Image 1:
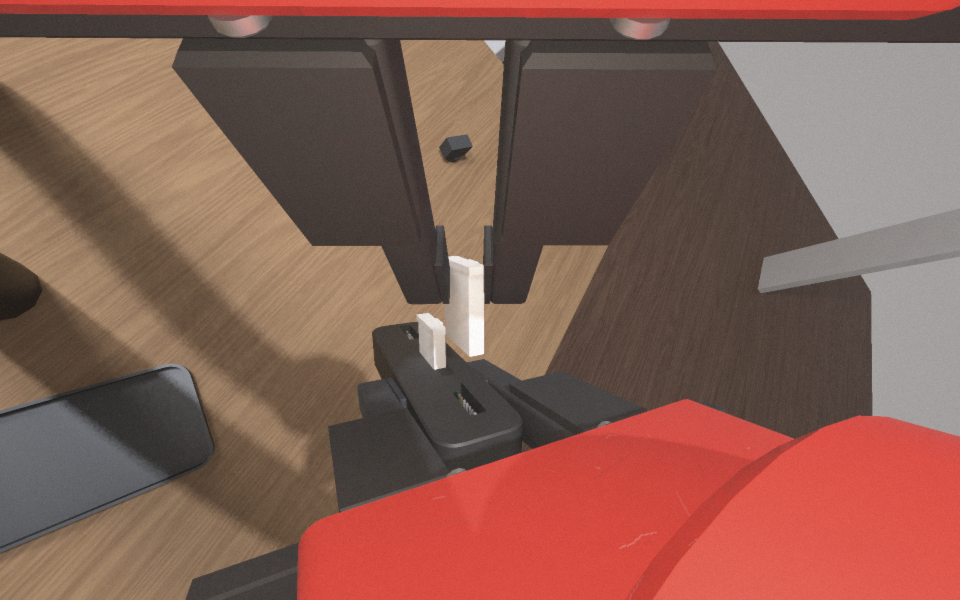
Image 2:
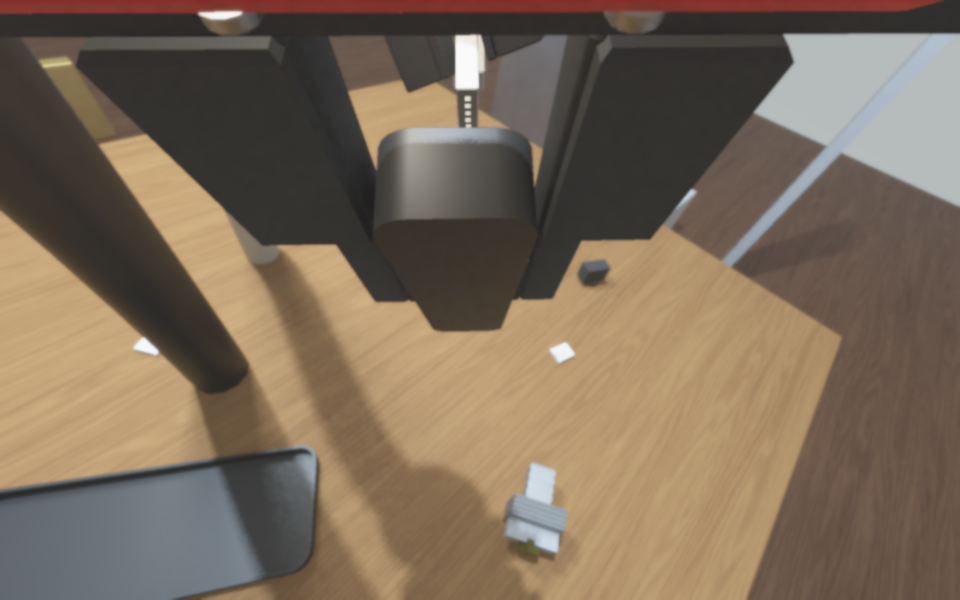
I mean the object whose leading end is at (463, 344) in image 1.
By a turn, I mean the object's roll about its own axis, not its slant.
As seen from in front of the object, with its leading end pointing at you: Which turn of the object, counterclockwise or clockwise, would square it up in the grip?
counterclockwise
